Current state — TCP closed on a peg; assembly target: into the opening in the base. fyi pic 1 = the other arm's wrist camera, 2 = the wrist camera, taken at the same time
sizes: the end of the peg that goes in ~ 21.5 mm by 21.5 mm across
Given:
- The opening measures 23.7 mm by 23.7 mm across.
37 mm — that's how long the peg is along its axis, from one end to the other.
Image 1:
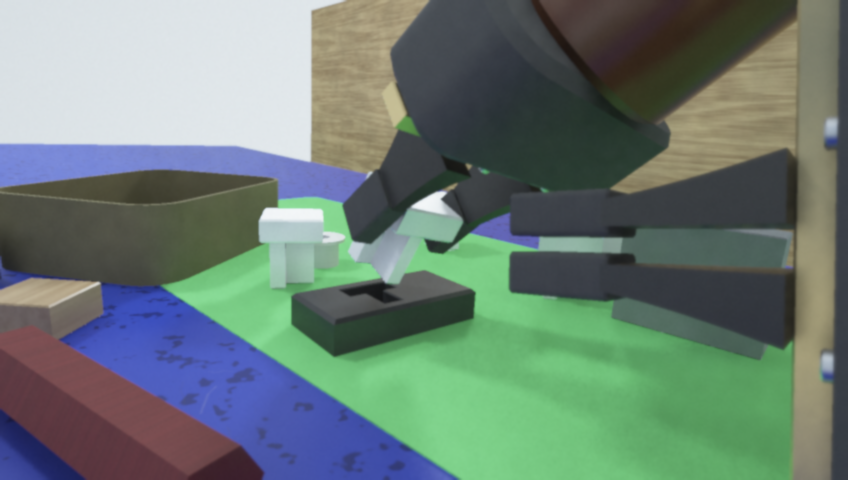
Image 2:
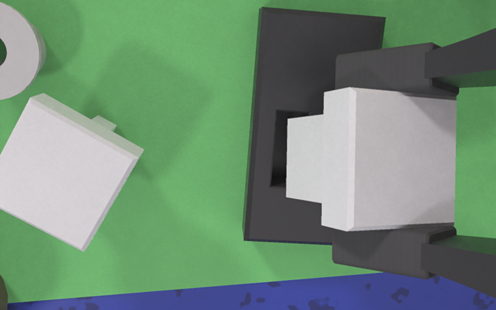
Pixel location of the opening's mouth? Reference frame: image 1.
(377,293)
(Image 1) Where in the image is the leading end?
(378,270)
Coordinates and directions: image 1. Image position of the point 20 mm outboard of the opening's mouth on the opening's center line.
(379,247)
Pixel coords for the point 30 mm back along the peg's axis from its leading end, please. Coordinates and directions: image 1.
(409,209)
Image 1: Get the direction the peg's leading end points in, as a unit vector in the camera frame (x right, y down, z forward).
[-0.44, 0.84, 0.32]
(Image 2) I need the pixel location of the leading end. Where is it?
(318,158)
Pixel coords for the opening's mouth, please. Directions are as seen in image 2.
(312,152)
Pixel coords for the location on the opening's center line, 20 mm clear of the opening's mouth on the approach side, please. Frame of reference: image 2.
(325,168)
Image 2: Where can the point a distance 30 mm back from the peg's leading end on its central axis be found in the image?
(387,160)
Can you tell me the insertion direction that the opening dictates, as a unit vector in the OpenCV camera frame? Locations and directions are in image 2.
[-0.06, -0.23, 0.97]
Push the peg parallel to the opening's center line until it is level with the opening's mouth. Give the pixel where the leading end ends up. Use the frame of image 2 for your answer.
(312,150)
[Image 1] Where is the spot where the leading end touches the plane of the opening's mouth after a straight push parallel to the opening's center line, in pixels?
(378,292)
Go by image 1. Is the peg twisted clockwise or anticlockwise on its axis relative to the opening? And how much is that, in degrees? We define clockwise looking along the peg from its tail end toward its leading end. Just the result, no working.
0°
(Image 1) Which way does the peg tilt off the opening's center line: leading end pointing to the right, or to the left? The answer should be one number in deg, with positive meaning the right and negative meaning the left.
-23
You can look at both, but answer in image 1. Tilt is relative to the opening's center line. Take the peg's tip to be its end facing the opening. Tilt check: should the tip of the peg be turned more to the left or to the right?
right
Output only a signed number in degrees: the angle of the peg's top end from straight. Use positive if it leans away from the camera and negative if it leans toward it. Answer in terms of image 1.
-9
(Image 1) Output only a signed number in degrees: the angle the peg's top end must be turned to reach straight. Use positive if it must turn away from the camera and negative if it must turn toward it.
9
